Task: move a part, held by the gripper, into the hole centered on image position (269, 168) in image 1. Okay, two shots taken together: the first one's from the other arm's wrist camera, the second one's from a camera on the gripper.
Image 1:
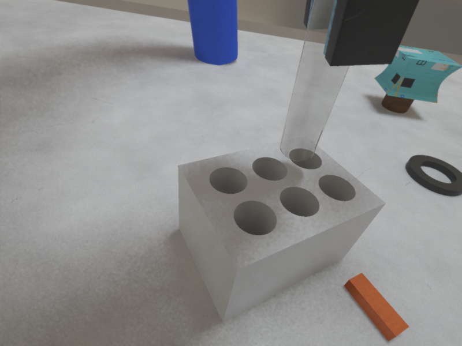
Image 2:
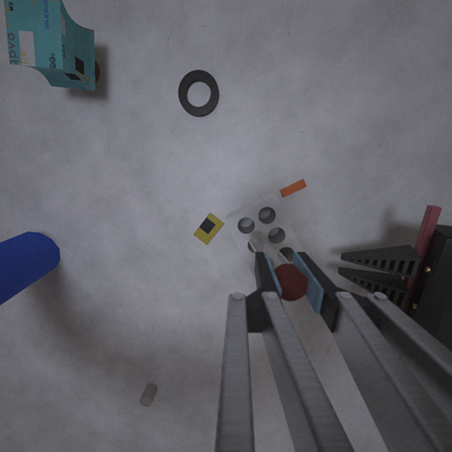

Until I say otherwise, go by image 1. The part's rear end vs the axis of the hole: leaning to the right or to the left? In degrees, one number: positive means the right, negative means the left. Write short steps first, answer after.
Leading end at (296, 149)
30 mm back along its center line: (315, 90)
If it were straight, that would be at (320, 82)
The difference has a component of 3.0 px to the left
At about 2.91 px/mm, that's 3.0 / 2.91 = 1.0 mm
Its rear end leans asin(1.0 / 30) = 2° that way, so its leading end points to the right
=> -2
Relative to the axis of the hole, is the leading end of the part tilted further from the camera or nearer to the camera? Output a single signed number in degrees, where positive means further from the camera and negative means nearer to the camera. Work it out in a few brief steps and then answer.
If it were straight, the part would be seen about 57° from end-on
It's seen about 45° from end-on
Its rear end leans 57 - 45 = 12° nearer to the camera, so its leading end points further from the camera
=> +12
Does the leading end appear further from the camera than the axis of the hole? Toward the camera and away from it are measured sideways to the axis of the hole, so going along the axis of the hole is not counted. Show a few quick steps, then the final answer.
Image 1: leading end at (296, 149), hole at (269, 168)
Image 2: leading end at (256, 238), hole at (256, 245)
Let g be the gap along the axis, d the offset away from image 1's camera, and s the offset to the right in image 1
s ≈ 8.6 mm
In image 1 it looks 11.2 mm out along the axis: 0.78 g + 0.62 d - 0.03 s = 11.2
In image 2 it looks 2.1 mm across the axis (right is positive): -0.8 d + 0.59 s = 2.1
Solving: g = 11.7 mm, d = 3.7 mm
=> Yes
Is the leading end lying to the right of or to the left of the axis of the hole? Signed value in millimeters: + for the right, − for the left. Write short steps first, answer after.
Leading end at (296, 149), hole at (269, 168)
Gap along the axis ≈ 11.5 mm
Pushed straight in, it lands at (289, 169)
Its miss has a component of 18.9 px to the right
Scale that way ≈ 2.19 px/mm
Offset = 18.9 / 2.19 = 8.6 mm
=> +8.6
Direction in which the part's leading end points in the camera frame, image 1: [-0.01, 0.60, 0.80]
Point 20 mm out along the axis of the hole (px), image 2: (257, 251)
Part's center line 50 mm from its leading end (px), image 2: (276, 265)
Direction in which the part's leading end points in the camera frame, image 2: [-0.12, -0.29, 0.95]
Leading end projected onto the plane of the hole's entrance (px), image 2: (255, 235)
